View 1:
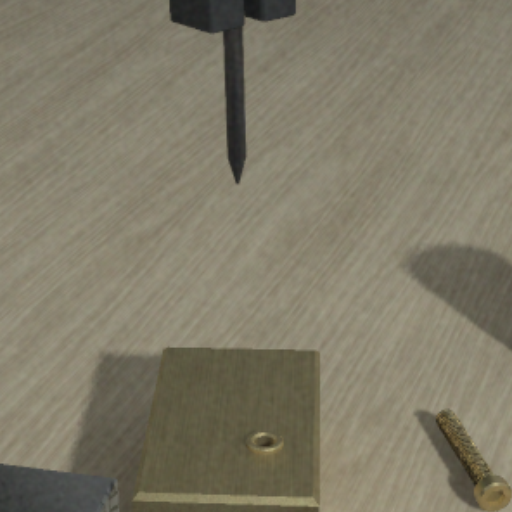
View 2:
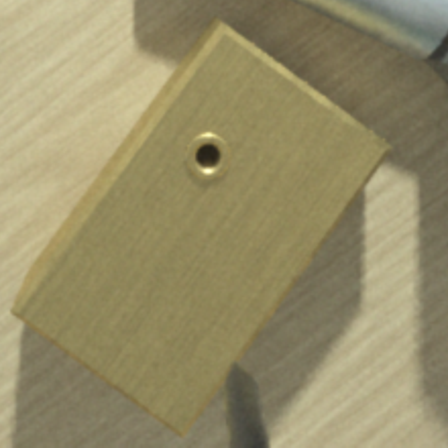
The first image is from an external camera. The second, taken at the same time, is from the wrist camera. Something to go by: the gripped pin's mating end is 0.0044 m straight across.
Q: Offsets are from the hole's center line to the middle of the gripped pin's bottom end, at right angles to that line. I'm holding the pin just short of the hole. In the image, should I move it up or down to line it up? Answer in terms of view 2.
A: up

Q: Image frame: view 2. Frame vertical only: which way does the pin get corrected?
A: Toward the top

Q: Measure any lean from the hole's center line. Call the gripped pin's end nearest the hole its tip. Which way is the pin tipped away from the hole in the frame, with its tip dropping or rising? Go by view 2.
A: rising
